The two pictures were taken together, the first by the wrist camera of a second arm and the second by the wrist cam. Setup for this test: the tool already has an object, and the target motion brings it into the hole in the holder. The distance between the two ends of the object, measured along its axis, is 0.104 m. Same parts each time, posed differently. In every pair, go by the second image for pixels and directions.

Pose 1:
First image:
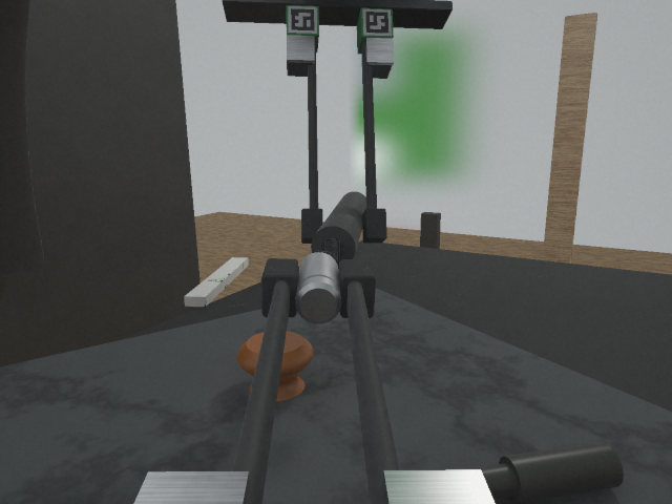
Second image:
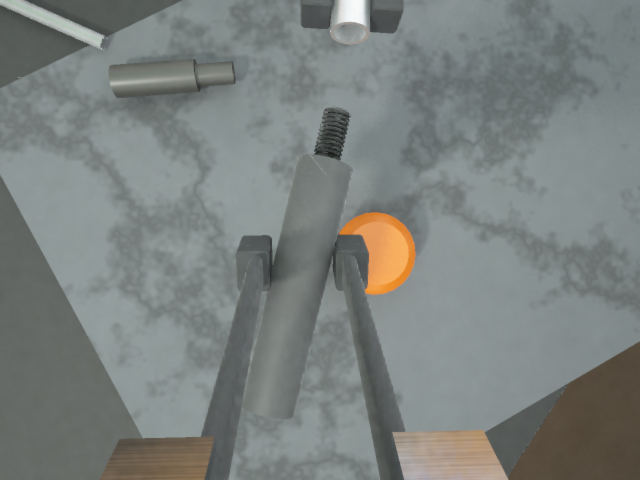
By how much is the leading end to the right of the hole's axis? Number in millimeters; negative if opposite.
-3
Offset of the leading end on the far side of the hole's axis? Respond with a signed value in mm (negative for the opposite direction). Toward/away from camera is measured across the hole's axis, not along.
6
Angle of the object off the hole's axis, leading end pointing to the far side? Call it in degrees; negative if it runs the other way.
0
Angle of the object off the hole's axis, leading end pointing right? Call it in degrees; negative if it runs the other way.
10
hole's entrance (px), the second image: (349, 33)
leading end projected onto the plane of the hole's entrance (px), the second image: (340, 43)
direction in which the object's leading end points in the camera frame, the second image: [0.22, -0.97, 0.12]

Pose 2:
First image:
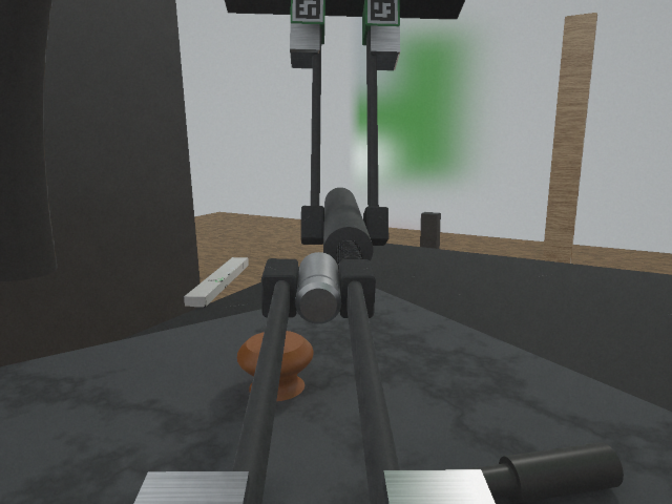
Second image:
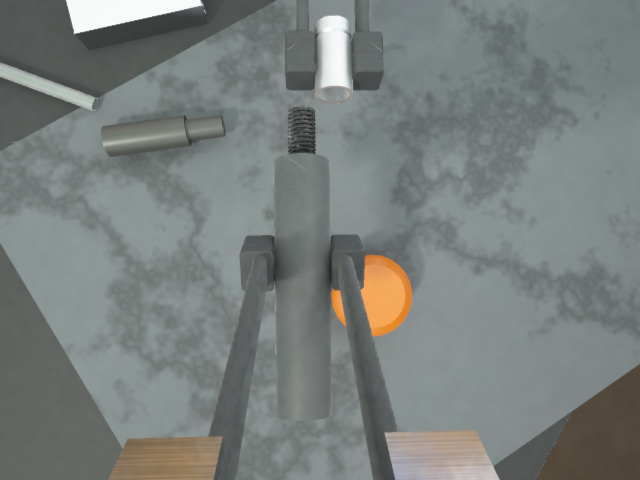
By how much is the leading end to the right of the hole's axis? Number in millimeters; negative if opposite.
-12
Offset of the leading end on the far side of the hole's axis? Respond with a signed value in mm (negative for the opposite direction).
1
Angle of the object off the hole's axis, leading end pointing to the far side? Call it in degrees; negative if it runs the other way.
0
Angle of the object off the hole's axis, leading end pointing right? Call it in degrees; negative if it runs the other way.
0
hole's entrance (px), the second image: (334, 94)
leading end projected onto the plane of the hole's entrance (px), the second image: (301, 96)
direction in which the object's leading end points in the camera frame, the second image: [-0.01, -0.99, 0.16]

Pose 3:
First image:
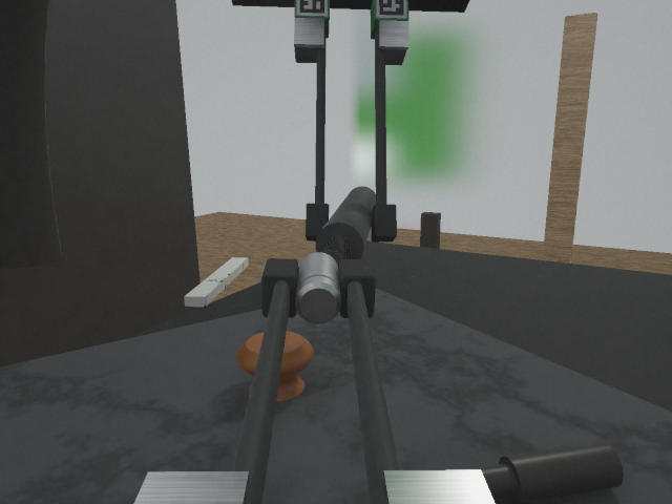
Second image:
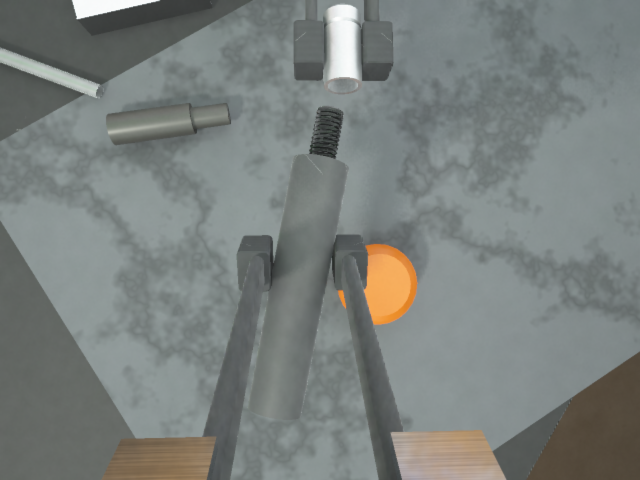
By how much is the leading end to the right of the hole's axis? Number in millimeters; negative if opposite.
-5
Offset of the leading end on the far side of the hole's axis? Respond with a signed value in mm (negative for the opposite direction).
0
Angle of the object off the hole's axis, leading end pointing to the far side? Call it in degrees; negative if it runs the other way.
1
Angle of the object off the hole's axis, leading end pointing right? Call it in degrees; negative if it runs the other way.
11
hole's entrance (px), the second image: (342, 86)
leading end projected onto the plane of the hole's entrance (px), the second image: (330, 86)
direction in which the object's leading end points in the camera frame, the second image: [0.18, -0.98, 0.12]

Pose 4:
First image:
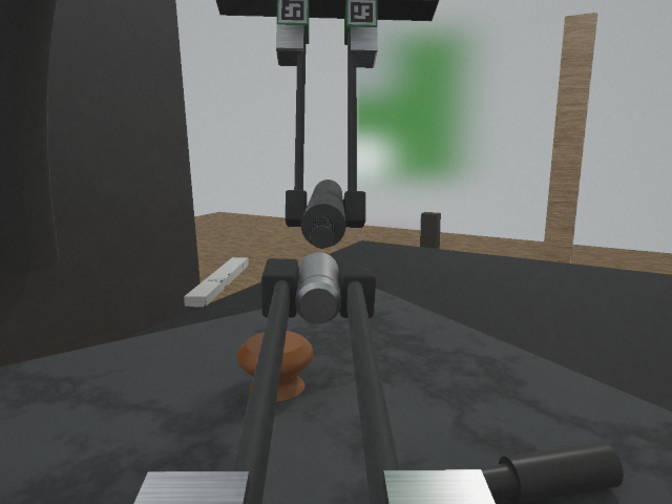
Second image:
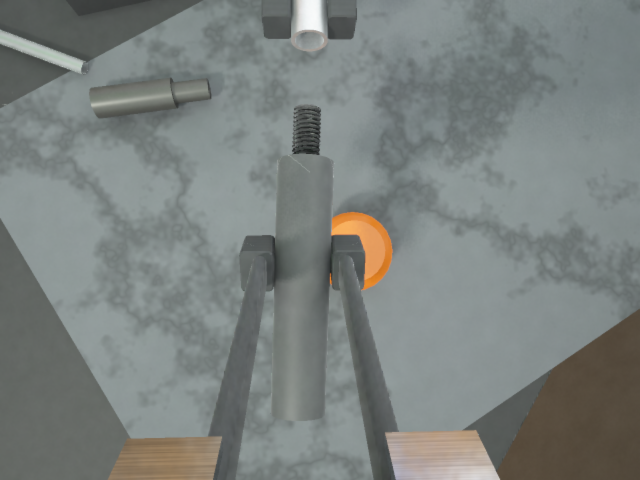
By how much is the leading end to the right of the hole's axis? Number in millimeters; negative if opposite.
-1
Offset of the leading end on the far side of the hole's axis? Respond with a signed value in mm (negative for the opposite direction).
-3
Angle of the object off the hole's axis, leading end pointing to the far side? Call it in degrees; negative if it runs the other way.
-2
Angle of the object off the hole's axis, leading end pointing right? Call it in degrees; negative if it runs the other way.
2
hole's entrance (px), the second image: (309, 40)
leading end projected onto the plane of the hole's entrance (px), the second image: (306, 35)
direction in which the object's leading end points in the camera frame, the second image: [0.03, -0.99, 0.13]
